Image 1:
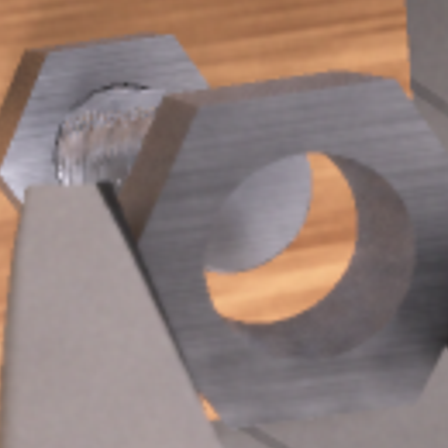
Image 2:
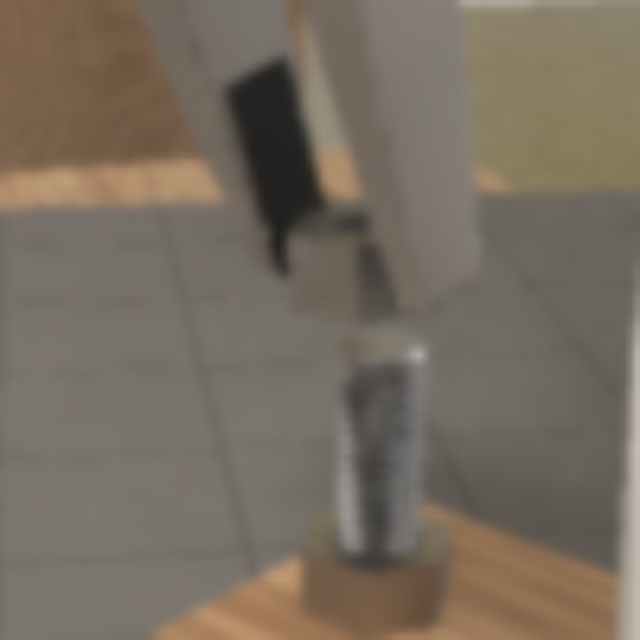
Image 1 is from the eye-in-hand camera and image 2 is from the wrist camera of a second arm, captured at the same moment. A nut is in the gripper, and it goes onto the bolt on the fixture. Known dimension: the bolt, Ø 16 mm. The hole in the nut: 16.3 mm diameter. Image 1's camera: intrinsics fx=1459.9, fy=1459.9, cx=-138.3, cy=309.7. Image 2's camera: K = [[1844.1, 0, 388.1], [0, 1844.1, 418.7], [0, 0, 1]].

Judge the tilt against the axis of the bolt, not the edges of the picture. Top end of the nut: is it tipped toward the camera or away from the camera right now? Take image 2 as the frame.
away
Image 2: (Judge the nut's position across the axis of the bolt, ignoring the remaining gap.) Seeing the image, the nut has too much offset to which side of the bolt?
The left
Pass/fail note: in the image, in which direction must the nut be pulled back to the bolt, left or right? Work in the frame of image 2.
Right
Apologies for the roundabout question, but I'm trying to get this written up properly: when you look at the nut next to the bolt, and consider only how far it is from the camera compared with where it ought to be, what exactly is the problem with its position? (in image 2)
It's too close to the camera
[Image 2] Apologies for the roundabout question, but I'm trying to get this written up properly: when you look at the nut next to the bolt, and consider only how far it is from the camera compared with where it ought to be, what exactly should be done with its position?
Move it farther from the camera
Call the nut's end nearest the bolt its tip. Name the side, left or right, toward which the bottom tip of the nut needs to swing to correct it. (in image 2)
left
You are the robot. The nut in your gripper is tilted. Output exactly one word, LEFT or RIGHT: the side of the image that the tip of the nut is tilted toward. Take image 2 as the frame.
RIGHT
